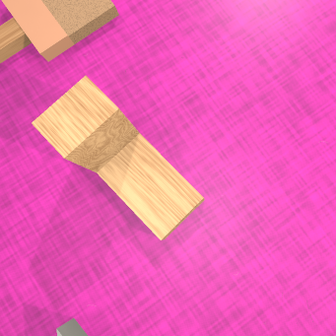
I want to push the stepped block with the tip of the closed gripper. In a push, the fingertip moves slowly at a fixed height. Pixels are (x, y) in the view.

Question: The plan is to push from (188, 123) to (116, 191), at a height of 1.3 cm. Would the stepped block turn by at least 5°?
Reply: Yes
